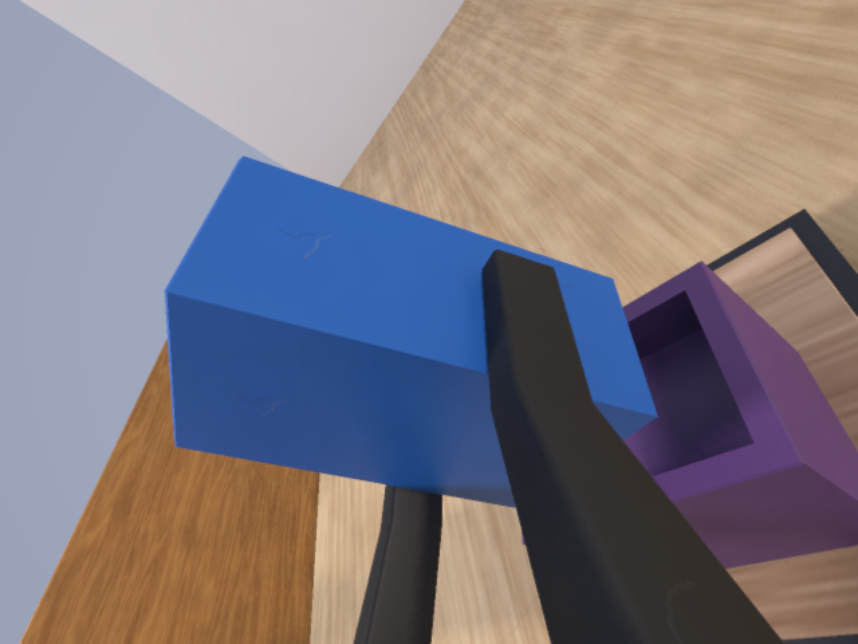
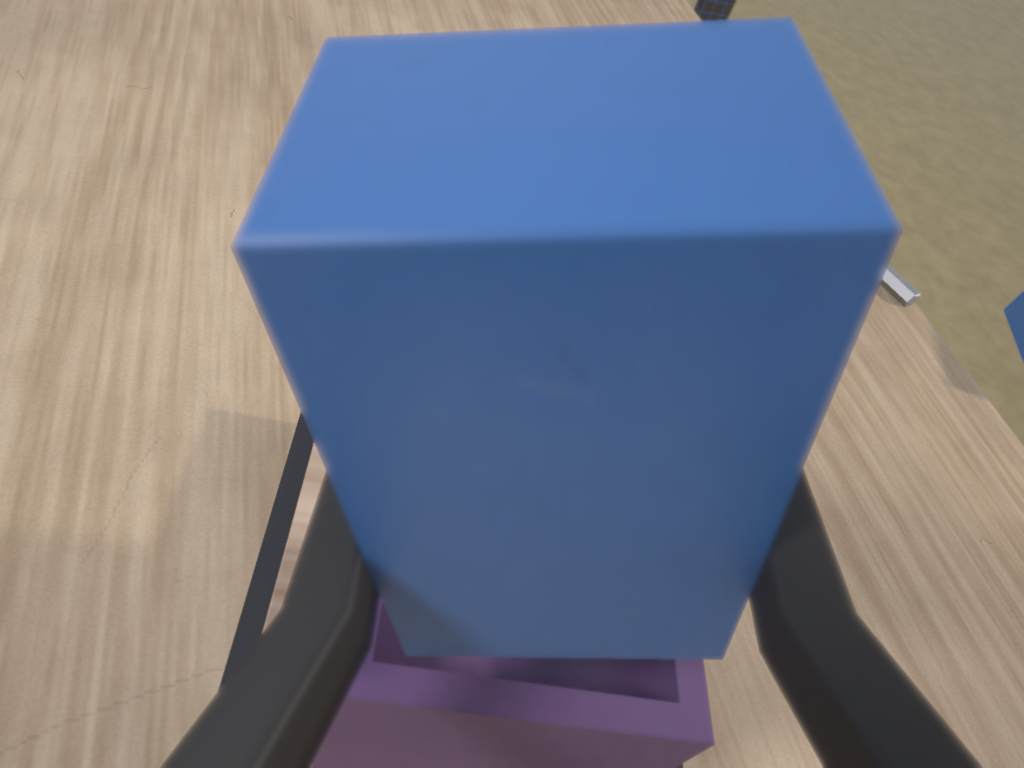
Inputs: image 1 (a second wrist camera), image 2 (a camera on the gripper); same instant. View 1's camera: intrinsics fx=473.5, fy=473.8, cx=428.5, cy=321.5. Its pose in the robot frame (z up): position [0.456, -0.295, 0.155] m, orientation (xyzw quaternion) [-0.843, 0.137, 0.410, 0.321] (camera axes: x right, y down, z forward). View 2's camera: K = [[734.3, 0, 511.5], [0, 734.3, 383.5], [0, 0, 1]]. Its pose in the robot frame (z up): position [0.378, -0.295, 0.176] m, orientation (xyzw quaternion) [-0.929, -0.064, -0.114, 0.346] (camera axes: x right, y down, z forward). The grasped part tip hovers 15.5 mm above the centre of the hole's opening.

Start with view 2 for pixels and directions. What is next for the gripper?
Tilt the grasped part's rear end 18° right, pivoting on its leading end. Move the grasped part 5 mm up in the image. Then slide it straight in.
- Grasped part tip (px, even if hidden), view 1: x=566, y=400
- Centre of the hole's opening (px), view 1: x=608, y=405
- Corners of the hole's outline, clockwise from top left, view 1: x=521, y=382, x=685, y=290, x=754, y=443, x=536, y=514
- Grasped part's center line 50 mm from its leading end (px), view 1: x=321, y=338
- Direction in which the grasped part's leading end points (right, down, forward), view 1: [0.93, 0.26, 0.25]
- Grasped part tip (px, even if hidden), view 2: x=560, y=556
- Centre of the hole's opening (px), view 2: x=534, y=572
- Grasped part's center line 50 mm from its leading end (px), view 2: x=557, y=302
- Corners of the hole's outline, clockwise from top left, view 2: x=406, y=457, x=658, y=503, x=679, y=703, x=372, y=661
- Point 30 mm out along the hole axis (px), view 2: x=595, y=475
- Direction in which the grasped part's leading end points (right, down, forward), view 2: [0.06, 0.66, 0.75]
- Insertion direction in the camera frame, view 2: [-0.26, 0.63, 0.73]
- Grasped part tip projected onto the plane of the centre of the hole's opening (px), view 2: x=531, y=600
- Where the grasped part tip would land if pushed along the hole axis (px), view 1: x=612, y=425
